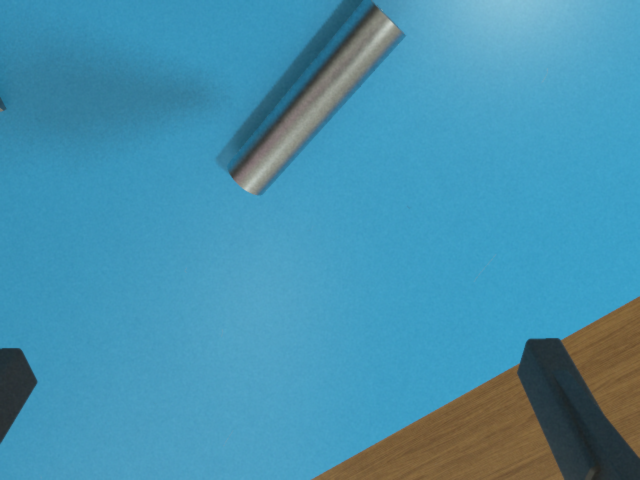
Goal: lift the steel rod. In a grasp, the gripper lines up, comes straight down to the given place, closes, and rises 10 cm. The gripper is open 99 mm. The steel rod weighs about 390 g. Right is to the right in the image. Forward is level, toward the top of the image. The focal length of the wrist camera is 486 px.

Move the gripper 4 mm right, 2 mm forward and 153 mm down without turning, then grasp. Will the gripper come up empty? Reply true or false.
true

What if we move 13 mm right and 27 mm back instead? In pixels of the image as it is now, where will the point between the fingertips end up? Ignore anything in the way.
(338, 440)

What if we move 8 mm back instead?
(277, 387)
